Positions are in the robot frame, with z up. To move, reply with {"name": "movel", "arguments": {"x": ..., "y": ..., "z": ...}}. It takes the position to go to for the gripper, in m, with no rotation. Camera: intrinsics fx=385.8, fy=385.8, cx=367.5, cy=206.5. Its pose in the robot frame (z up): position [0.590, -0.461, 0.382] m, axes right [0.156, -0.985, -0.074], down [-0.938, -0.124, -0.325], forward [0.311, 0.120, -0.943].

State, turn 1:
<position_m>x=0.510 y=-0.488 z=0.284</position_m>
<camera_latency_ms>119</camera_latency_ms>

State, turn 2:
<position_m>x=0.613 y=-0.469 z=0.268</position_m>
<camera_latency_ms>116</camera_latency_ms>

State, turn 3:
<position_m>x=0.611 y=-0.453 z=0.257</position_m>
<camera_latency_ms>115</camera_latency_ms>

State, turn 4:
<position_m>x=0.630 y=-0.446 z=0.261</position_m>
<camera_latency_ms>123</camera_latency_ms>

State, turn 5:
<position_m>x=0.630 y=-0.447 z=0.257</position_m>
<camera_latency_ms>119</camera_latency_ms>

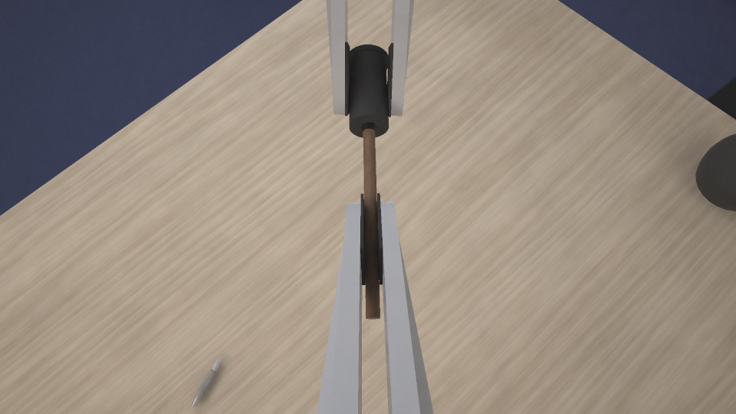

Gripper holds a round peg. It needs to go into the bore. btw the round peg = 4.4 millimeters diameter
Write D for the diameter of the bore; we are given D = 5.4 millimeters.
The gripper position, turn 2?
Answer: x=0.613 y=-0.469 z=0.268

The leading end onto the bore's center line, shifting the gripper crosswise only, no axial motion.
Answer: {"name": "movel", "arguments": {"x": 0.630, "y": -0.447, "z": 0.257}}
